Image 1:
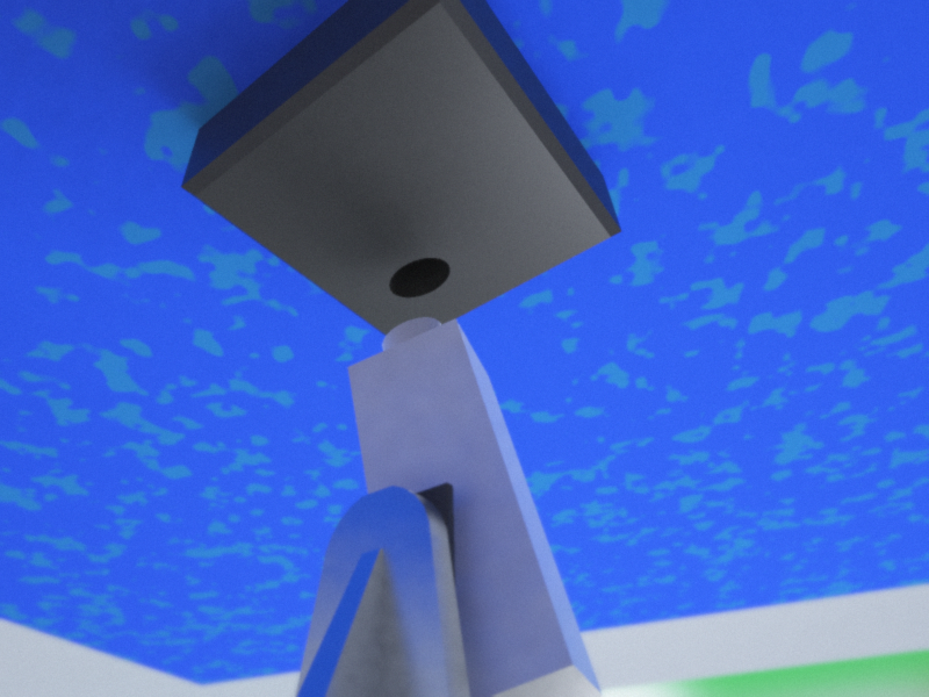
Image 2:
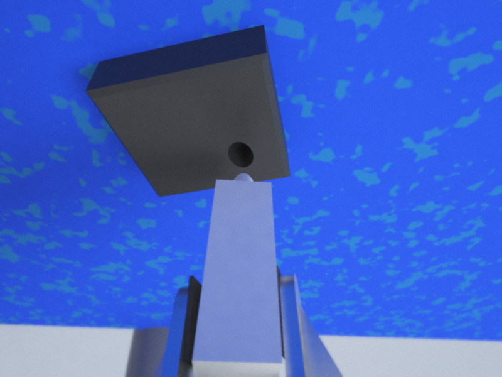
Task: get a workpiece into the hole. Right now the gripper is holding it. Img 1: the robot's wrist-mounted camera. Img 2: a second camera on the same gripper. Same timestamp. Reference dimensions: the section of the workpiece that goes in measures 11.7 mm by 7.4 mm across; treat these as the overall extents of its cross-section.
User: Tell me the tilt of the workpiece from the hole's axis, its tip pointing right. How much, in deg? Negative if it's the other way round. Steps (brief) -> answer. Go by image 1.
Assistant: Tip at (411, 334)
50 mm back along its center line: (479, 592)
If it were straight, that would be at (419, 615)
The difference has a component of 59.8 px right
At about 7.42 px/mm, that's 59.8 / 7.42 = 8.1 mm
Its back end leans asin(8.1 / 50) = 9° that way, so its tip points left
=> -9
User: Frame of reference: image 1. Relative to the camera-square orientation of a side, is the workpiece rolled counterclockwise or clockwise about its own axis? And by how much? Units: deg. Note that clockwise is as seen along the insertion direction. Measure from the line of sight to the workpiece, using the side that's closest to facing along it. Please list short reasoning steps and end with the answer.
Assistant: Across its tip, its midline runs from (384, 346) to (438, 322)
Square to the camera, that would run from (382, 341) to (440, 326)
So it's rolled about 14° counterclockwise
=> Counterclockwise, 14 degrees
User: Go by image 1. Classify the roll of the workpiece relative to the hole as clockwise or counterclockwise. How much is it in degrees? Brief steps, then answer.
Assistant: Across its tip, its midline runs from (384, 346) to (438, 322)
Matched to the hole, that would run from (389, 350) to (434, 317)
So it's rolled about 16° clockwise
=> Clockwise, 16 degrees
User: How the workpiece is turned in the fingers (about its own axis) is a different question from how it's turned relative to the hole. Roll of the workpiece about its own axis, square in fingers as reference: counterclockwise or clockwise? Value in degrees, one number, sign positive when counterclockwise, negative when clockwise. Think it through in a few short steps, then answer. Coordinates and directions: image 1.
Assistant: Across its tip, its midline runs from (384, 346) to (438, 322)
Square in the fingers, that would run from (389, 350) to (434, 317)
So it's rolled about 16° clockwise
=> -16
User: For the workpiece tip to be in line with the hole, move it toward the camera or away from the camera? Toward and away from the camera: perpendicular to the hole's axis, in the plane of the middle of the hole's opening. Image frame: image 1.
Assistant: Toward
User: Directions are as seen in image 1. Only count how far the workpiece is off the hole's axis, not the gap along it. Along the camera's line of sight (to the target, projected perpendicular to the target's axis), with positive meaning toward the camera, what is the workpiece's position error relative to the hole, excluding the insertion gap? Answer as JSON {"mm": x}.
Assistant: {"mm": -1.7}
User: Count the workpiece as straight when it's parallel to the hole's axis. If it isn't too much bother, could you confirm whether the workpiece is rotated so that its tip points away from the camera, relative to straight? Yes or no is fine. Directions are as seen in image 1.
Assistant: Yes
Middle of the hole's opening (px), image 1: (419, 278)
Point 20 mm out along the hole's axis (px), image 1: (422, 359)
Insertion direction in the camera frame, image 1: [-0.08, -0.79, 0.61]
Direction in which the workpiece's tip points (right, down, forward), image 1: [-0.24, -0.70, 0.67]
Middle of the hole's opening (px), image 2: (240, 155)
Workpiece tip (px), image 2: (243, 185)
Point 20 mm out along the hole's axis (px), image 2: (240, 198)
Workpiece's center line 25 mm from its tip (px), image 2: (241, 239)
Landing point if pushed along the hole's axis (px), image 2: (242, 159)
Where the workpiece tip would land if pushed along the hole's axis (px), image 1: (410, 284)
